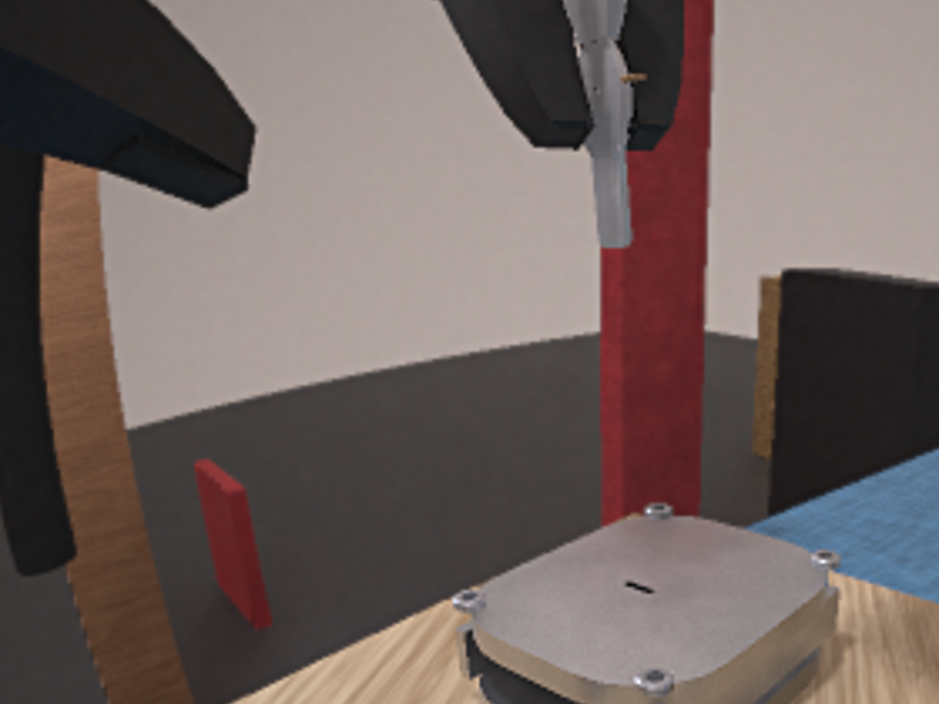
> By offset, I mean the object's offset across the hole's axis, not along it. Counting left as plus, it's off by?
5 mm

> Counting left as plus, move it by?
-5 mm

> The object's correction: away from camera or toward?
Toward the camera.

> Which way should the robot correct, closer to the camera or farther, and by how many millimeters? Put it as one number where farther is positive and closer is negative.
-4 mm

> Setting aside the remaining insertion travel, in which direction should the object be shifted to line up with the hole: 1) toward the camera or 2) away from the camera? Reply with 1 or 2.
1

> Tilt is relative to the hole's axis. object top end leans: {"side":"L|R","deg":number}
{"side":"L","deg":5}

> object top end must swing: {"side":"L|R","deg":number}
{"side":"R","deg":5}

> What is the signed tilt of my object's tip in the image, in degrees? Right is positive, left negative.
5°
